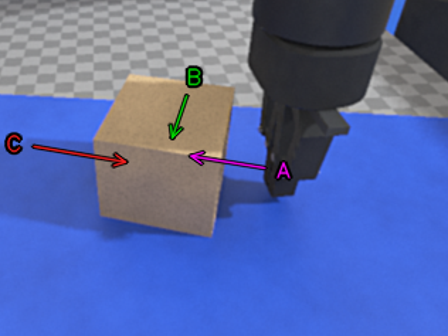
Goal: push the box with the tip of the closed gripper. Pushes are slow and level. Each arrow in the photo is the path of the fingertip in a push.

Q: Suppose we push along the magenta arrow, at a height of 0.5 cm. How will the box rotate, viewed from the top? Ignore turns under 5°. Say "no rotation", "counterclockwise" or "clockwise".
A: counterclockwise

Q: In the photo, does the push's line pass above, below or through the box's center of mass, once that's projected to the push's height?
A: Above it

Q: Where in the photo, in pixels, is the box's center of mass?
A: (168, 151)

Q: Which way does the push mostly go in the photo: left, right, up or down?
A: left

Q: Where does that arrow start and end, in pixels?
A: From (265, 168) to (191, 156)
